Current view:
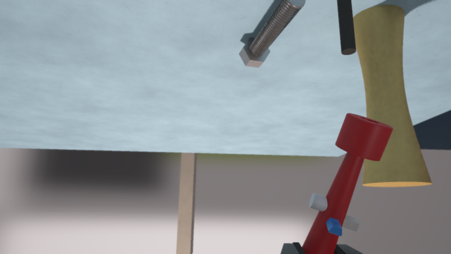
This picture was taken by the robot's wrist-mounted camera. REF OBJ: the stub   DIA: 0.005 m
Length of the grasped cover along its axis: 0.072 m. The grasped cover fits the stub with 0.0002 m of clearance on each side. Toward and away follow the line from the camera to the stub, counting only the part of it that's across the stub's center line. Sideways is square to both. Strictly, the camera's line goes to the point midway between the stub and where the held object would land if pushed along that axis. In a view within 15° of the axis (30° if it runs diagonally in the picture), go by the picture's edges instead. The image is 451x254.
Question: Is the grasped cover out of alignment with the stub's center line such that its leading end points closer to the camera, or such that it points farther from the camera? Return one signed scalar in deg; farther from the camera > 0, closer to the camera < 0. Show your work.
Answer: If it were straight, the grasped cover would be seen about 75° from end-on
It's seen about 95° from end-on
Its tail end leans 95 - 75 = 20° farther from the camera, so its leading end points closer to the camera
Final answer: -20
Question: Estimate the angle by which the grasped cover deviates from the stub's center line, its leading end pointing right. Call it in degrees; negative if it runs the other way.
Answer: +25
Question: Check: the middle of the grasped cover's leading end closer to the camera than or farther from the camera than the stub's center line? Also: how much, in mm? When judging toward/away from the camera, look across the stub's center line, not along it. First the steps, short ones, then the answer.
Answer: Leading end at (369, 120), stub at (348, 51)
Gap along the axis ≈ 28.8 mm
Pushed straight on, it lands at (360, 35)
Its miss has a component of 14.1 px closer to the camera
Scale that way ≈ 1.38 px/mm
Offset = 14.1 / 1.38 = 10.2 mm
Final answer: closer, 10.2 mm
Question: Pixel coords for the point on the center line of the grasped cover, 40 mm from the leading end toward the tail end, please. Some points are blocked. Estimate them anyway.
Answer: (324, 233)
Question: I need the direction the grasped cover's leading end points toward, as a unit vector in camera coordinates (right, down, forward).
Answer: [0.27, -0.93, -0.23]
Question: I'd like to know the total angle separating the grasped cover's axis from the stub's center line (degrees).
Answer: 32°
